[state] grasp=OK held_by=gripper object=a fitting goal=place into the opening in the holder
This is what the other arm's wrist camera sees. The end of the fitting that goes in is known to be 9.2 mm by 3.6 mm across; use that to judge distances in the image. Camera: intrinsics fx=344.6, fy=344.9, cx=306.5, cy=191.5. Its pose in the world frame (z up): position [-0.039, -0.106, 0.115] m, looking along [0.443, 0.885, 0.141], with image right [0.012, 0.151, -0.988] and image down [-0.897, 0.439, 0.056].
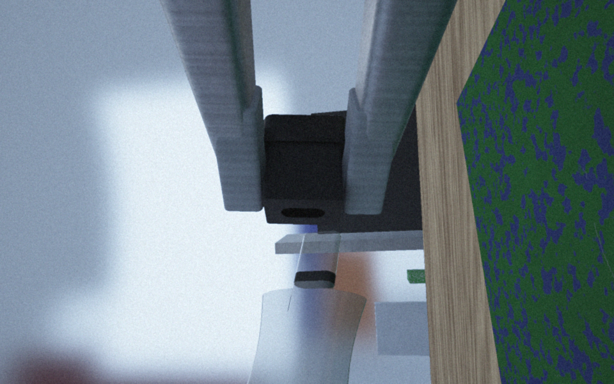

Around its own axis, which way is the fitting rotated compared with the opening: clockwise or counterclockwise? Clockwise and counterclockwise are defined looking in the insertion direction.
counterclockwise
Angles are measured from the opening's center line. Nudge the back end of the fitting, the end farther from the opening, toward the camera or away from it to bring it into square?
Away from it
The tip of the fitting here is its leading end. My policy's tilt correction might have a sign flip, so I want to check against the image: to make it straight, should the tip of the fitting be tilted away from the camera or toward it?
The tip should be tilted toward the camera.
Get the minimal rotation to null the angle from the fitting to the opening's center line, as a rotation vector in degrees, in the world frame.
[1, -9, -8]
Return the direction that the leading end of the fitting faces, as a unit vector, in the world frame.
[0.97, 0.22, -0.14]
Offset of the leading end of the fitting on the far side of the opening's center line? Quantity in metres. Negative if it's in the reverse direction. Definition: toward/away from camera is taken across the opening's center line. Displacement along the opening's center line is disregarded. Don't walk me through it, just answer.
0.0004
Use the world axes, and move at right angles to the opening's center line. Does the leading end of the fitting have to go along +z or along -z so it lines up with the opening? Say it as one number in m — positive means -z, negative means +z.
-0.0045
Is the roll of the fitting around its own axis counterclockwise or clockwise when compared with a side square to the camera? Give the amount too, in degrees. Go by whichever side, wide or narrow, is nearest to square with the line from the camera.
28° counterclockwise
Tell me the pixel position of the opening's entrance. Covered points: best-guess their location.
[303, 213]
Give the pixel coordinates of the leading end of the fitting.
[322, 235]
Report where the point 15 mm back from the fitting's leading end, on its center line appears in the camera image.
[311, 297]
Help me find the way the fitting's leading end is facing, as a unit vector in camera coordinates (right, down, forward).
[0.18, -0.78, 0.61]
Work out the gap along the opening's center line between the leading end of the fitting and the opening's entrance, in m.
0.0057
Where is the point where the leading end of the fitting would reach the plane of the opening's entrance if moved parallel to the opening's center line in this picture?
[322, 213]
